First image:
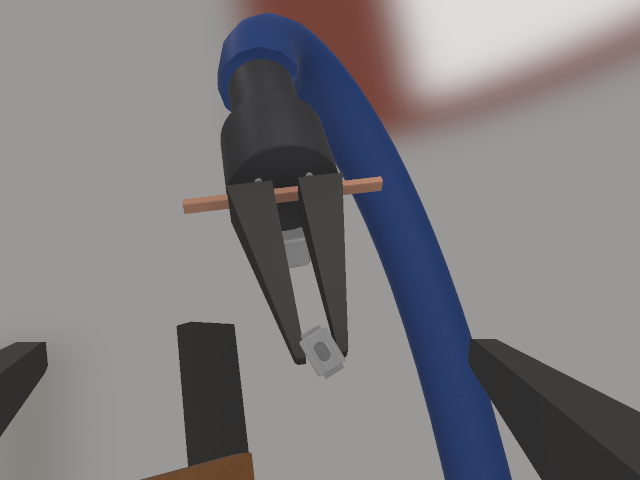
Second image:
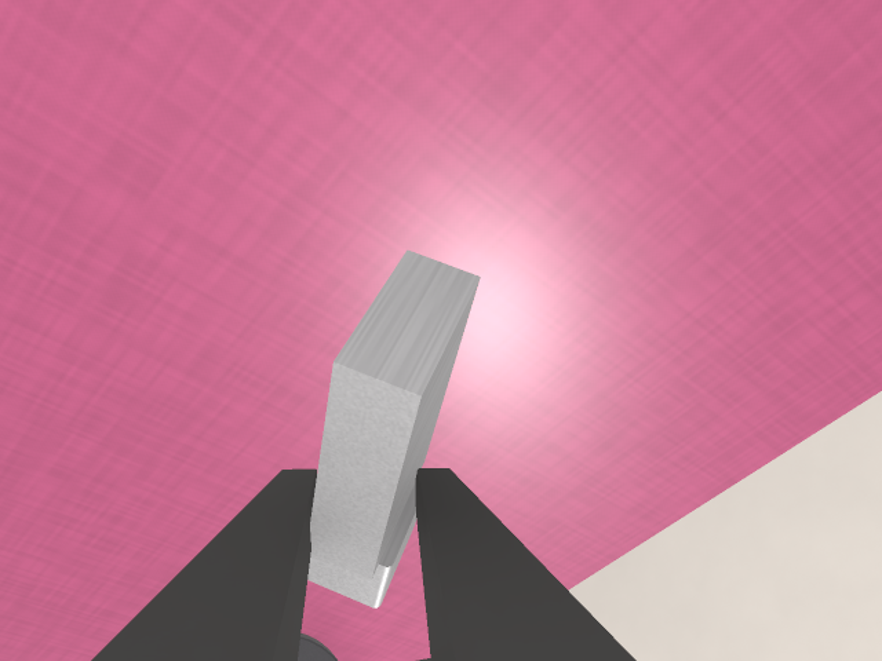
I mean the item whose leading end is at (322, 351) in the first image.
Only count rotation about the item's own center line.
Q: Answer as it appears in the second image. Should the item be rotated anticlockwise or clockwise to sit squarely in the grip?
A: Anticlockwise
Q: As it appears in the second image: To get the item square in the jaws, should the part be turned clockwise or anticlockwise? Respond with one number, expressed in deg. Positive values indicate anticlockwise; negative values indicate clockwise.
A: 22
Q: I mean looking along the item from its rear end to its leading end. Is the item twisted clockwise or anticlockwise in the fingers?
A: Clockwise
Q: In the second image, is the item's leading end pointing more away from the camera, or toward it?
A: Away
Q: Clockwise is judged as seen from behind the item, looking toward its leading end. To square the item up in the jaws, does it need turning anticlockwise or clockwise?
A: Anticlockwise
